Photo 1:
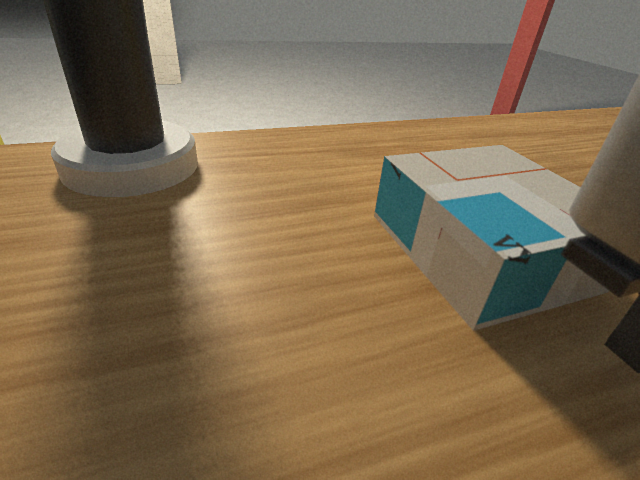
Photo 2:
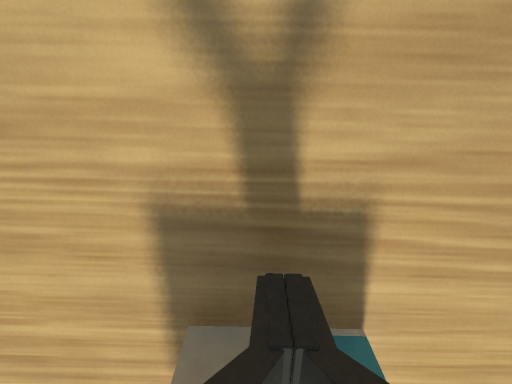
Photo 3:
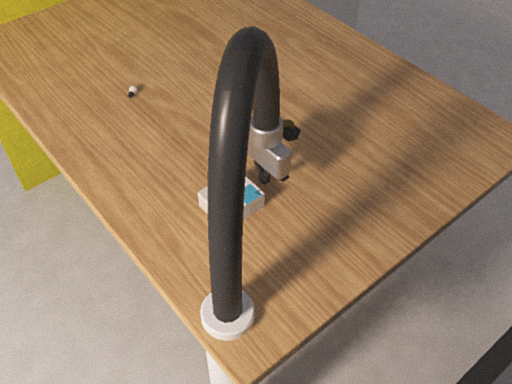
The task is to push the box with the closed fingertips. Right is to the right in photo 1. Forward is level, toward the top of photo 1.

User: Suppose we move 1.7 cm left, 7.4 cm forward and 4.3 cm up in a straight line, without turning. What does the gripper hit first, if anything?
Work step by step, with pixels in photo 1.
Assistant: Path of the gripper's tip: [637, 352] to [547, 161]
Height above the table: 1.4 cm to 5.7 cm
After 3.4 cm, a finger hits the box at [589, 240].
Answer: The box
